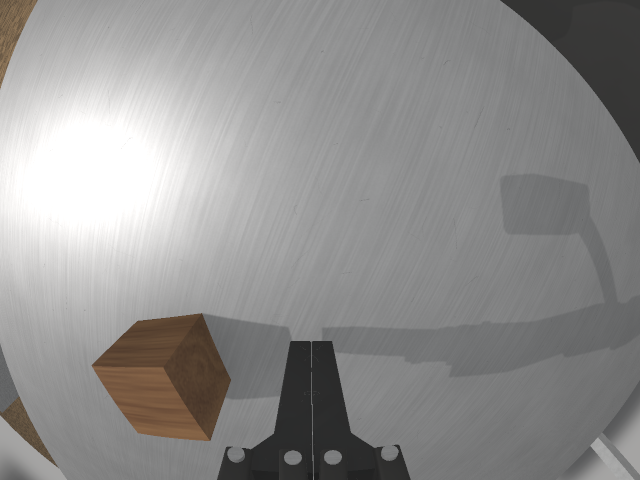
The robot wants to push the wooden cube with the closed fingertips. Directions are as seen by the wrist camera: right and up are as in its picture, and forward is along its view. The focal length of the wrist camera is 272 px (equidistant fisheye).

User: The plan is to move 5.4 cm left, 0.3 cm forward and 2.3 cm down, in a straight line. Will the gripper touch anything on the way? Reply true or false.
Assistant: true

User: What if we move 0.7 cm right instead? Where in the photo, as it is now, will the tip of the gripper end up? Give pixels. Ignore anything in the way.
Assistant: (327, 354)
